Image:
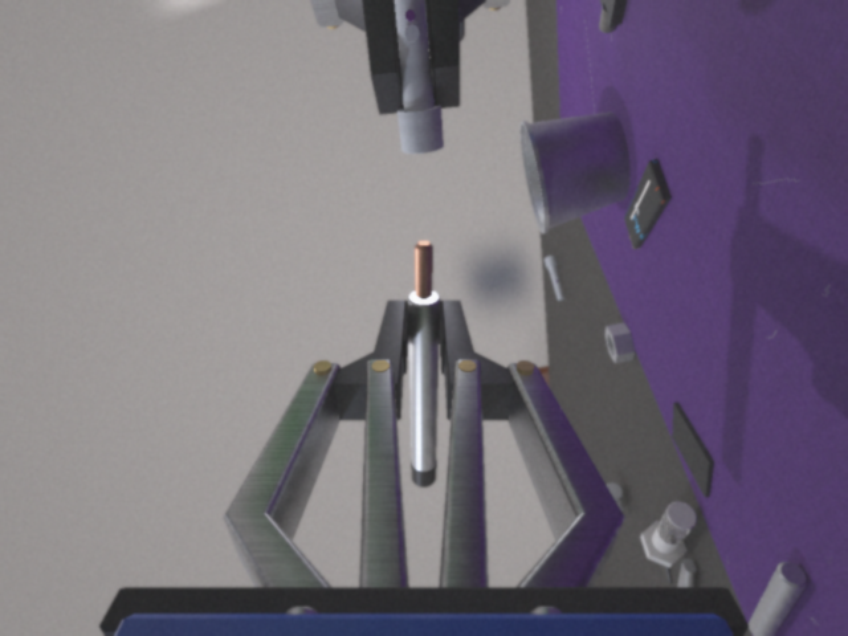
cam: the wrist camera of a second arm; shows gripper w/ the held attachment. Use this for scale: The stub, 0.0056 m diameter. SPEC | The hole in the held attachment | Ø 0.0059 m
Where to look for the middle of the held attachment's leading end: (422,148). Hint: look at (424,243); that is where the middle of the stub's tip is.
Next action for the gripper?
Swing the held attachment's back end 5.4 deg to the right, pivoting on its leading end. Shift the held attachment 4 mm nearer to the camera. Then push it straight on.
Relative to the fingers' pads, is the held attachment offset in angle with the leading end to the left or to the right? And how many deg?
0.0 deg
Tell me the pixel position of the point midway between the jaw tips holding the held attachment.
(417,91)
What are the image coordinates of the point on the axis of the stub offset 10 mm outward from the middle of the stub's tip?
(424,210)
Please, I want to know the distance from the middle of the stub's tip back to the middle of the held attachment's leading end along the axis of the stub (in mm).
26 mm
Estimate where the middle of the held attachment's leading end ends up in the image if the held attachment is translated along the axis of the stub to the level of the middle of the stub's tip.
(423,238)
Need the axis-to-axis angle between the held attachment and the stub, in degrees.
5.4 deg
